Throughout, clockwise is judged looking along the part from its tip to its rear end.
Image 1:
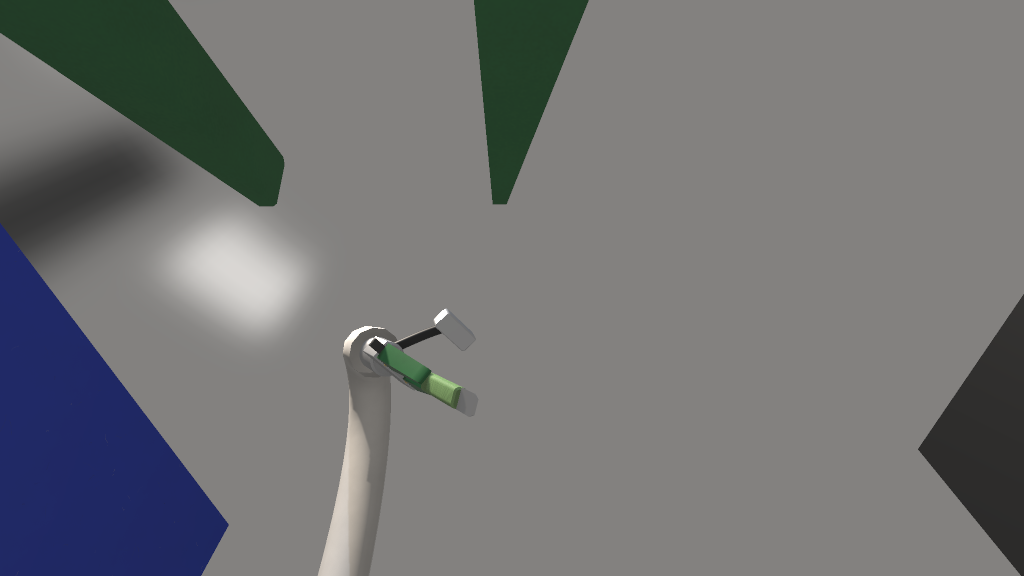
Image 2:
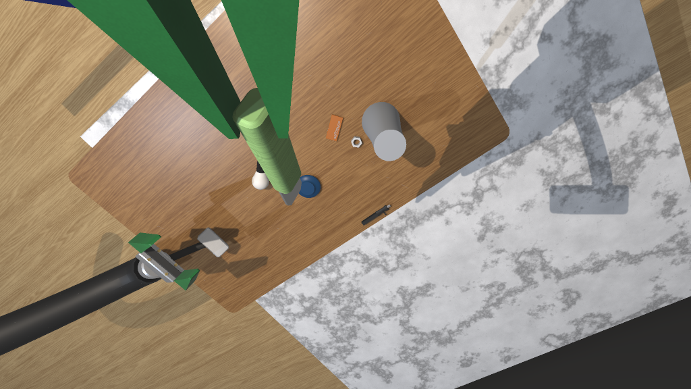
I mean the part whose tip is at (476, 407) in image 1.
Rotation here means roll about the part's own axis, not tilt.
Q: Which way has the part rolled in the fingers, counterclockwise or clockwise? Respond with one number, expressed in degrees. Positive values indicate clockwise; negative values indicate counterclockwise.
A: -27

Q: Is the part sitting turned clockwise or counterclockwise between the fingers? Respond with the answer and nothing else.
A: Counterclockwise

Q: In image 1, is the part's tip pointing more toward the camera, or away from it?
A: Toward

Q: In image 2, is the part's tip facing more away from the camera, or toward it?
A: Away
